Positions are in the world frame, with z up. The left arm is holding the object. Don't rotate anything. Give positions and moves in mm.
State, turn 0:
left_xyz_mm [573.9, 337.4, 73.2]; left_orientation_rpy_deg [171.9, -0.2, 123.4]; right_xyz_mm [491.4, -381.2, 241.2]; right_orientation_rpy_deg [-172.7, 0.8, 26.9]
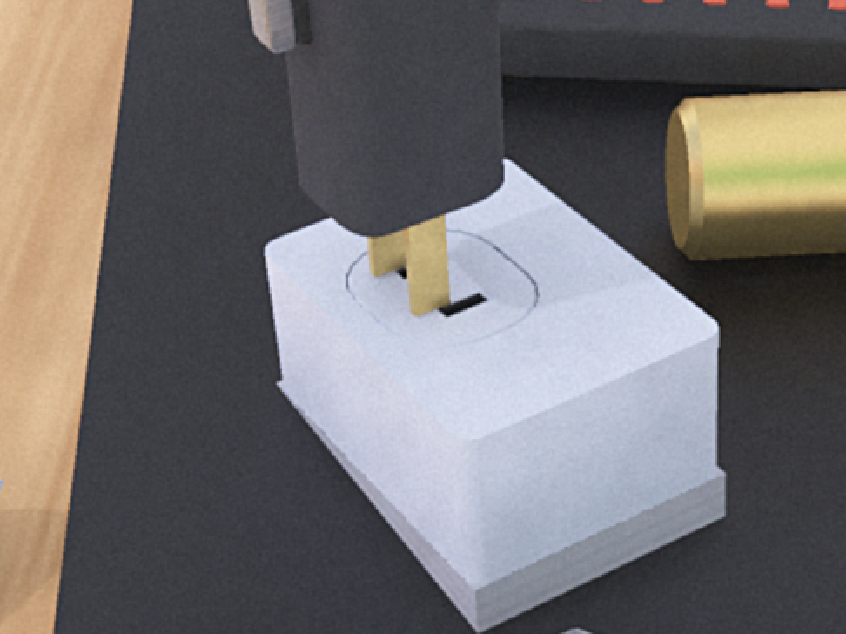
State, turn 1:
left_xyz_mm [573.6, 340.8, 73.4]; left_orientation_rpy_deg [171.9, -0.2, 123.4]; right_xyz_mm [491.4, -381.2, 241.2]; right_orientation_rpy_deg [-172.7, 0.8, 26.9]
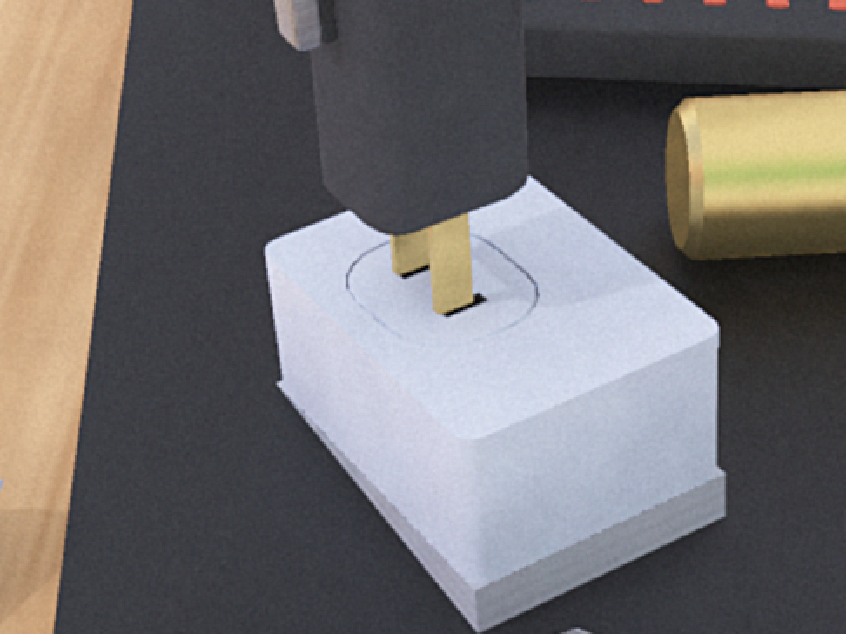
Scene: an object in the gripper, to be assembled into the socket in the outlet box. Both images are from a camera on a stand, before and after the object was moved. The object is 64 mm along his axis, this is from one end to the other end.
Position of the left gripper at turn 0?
[573.9, 337.4, 73.2]
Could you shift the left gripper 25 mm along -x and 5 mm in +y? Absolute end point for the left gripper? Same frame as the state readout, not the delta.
[548.6, 345.8, 73.4]
